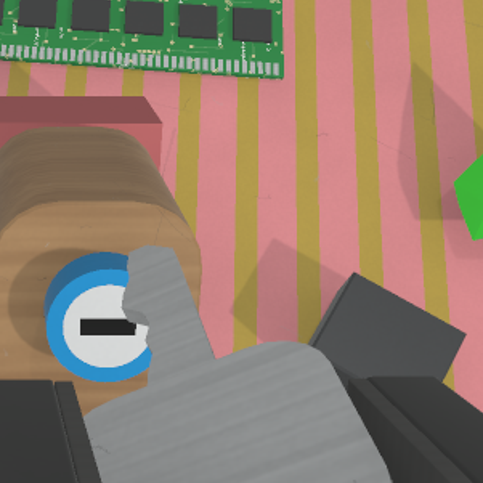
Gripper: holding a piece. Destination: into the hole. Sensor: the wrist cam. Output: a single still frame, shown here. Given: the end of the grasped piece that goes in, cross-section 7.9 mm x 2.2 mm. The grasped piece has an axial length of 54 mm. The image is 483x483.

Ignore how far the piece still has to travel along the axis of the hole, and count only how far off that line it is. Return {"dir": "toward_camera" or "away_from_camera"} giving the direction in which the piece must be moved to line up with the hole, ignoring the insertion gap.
{"dir": "away_from_camera"}
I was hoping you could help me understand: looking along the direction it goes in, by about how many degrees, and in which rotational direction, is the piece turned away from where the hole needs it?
26.0° counterclockwise
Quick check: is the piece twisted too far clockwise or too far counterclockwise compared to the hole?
counterclockwise
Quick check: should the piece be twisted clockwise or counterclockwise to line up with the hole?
clockwise
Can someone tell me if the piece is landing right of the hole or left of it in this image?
It's landing right of it.
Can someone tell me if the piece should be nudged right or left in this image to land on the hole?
It should be nudged left.
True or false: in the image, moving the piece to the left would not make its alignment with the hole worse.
True
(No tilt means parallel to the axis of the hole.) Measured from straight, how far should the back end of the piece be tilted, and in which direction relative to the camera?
9.5°, toward the camera
